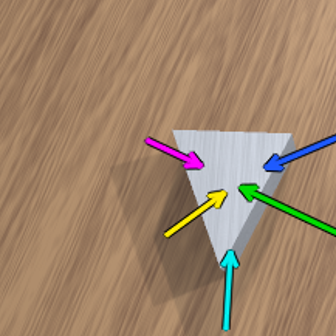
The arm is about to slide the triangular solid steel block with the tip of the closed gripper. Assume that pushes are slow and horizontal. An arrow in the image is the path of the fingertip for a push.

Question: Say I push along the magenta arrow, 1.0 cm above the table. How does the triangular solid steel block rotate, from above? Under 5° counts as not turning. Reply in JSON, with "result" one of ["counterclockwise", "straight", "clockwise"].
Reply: {"result": "clockwise"}
